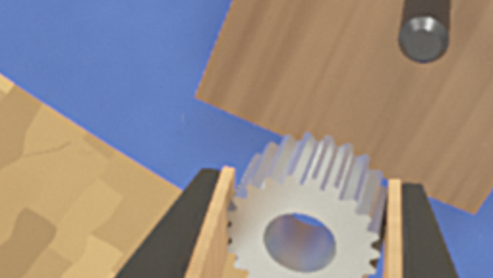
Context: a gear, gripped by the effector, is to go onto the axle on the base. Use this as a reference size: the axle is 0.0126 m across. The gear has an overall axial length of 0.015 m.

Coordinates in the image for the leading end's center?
(316, 197)

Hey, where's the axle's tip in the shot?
(423, 44)

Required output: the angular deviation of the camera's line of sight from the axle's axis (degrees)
28

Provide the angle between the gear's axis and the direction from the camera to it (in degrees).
36

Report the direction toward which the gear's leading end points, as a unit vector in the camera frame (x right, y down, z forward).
[0.16, -0.37, 0.92]

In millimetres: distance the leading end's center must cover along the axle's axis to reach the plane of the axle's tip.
52.4 mm

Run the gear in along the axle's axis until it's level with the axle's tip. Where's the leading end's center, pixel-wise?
(348, 68)

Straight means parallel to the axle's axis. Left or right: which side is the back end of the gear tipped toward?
Left

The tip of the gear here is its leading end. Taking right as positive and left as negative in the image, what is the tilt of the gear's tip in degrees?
3°

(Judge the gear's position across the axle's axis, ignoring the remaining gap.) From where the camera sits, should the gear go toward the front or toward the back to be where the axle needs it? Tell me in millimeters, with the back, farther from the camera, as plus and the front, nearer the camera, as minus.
-10.2 mm

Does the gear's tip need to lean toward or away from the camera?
It needs to lean toward the camera.

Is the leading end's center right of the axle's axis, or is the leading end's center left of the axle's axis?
left
